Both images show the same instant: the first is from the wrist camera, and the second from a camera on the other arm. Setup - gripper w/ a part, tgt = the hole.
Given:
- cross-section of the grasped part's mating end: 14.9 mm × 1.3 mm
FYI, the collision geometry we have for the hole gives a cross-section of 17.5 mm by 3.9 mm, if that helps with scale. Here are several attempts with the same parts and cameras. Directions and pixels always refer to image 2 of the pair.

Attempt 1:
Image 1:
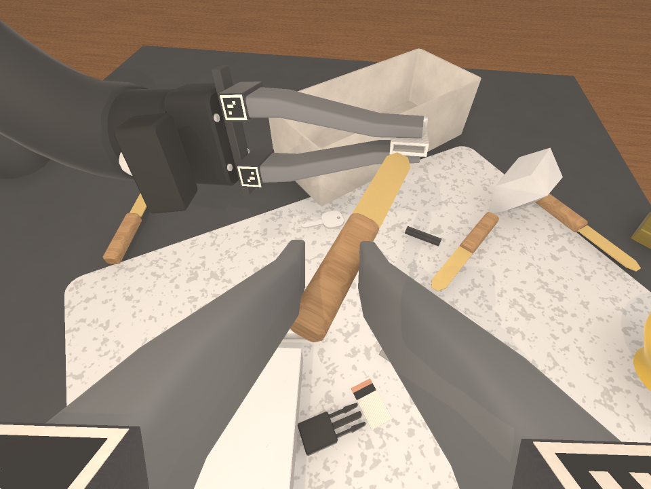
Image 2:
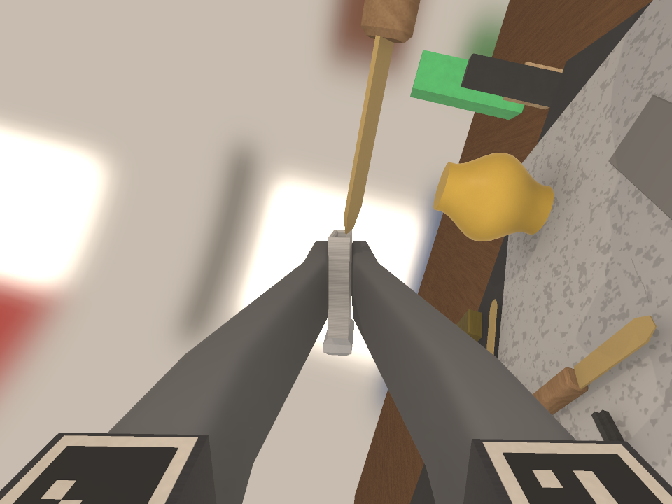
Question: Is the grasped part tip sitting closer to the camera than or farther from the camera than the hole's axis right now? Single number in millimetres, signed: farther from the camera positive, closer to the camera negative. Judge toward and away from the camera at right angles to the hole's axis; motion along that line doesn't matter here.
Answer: -3.5
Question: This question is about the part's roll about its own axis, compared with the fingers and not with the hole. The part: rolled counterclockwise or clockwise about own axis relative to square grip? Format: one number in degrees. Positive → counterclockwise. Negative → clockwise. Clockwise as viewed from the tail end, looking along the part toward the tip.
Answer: -13.5
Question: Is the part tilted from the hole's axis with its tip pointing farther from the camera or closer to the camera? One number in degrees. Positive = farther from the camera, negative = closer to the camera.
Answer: 16.2

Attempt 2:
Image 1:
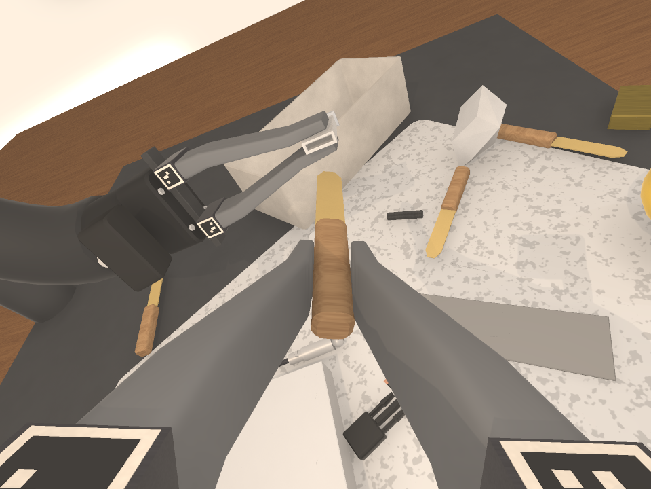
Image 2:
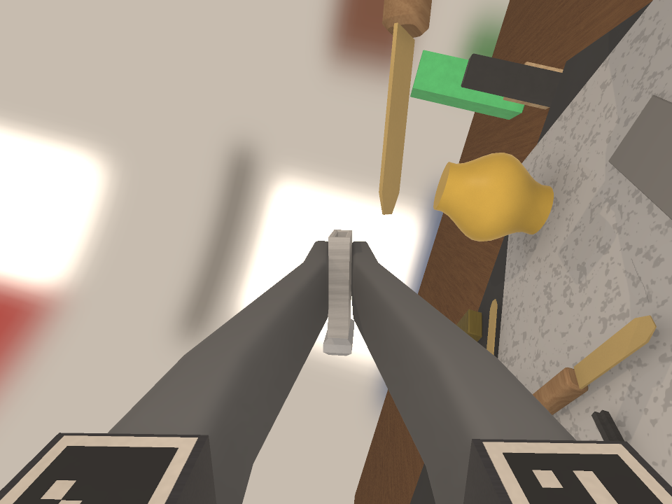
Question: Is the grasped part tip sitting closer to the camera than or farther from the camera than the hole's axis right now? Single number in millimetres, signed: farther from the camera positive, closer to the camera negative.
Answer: -0.6
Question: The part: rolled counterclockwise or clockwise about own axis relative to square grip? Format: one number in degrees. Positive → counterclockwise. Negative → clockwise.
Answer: -5.3
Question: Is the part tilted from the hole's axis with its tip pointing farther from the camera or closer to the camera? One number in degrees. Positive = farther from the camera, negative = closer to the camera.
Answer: 0.2
